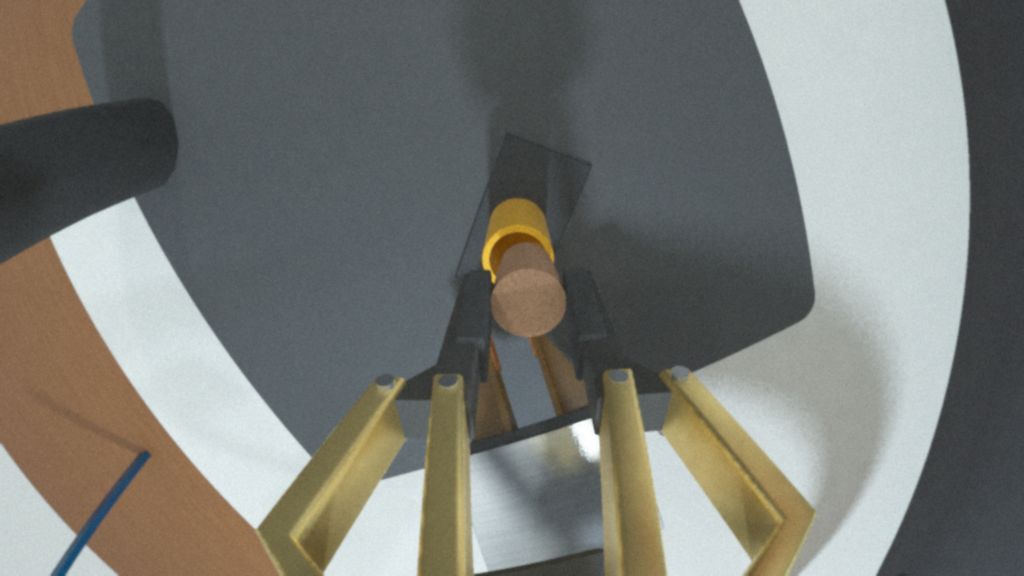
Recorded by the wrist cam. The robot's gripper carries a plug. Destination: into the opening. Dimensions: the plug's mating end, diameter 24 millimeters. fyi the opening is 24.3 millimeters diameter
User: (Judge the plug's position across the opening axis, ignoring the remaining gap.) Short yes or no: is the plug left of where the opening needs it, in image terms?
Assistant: No
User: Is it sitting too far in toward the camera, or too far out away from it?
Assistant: Too far out away from it
